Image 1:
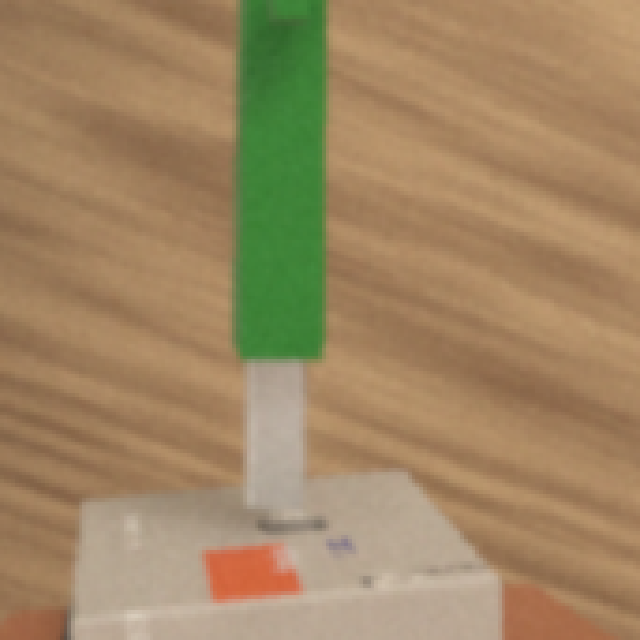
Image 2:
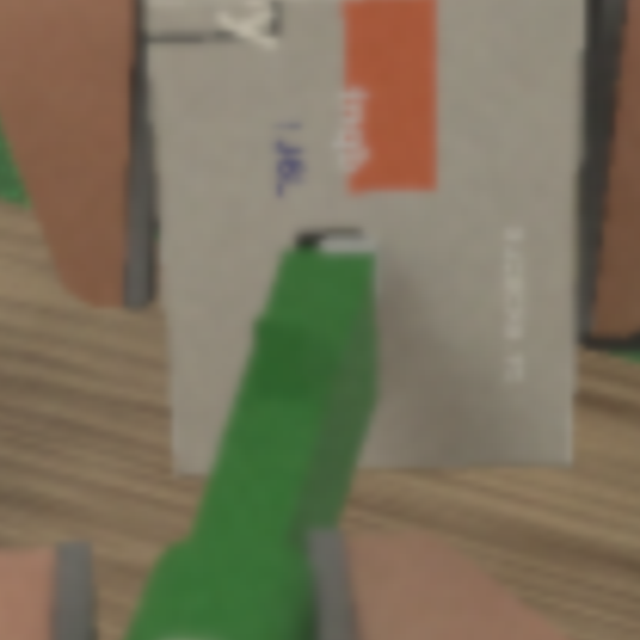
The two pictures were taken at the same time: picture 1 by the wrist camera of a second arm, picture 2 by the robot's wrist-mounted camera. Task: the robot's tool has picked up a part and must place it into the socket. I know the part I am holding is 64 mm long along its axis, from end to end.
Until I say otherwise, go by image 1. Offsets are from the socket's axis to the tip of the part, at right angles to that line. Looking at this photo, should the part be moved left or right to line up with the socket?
It should be moved right.

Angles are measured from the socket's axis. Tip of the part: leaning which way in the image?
Left
